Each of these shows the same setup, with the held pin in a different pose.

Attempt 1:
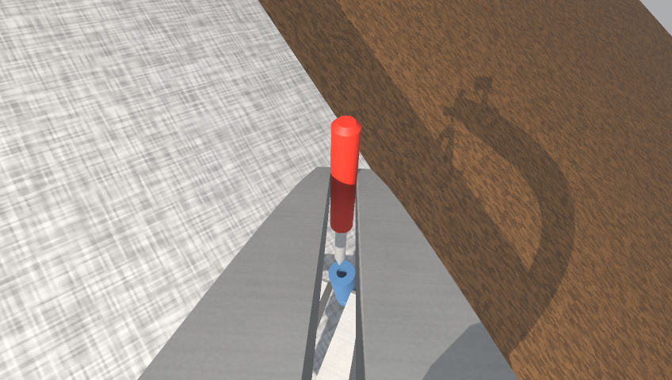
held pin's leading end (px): (339, 264)
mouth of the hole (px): (341, 272)
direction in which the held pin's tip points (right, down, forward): [-0.02, 0.65, 0.76]

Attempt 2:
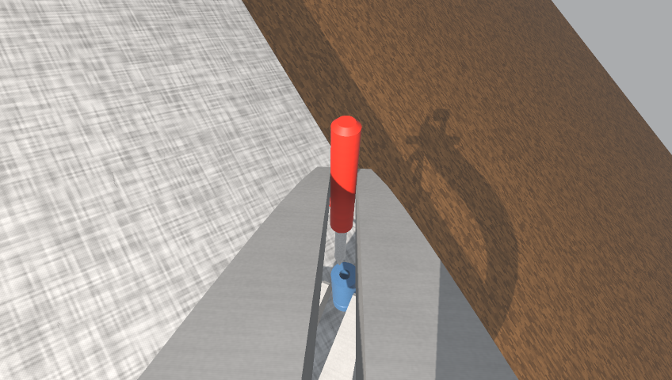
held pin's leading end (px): (339, 264)
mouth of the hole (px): (344, 274)
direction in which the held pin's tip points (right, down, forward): [-0.02, 0.65, 0.76]

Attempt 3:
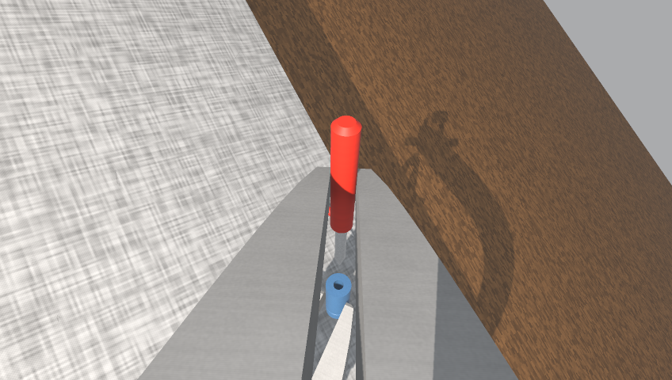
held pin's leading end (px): (339, 264)
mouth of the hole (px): (338, 284)
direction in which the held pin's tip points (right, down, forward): [-0.02, 0.65, 0.76]

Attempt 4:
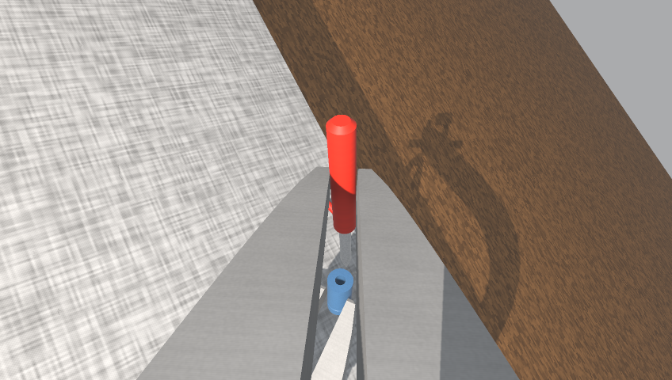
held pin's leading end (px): (346, 266)
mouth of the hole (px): (340, 280)
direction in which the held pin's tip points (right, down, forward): [0.04, 0.66, 0.75]
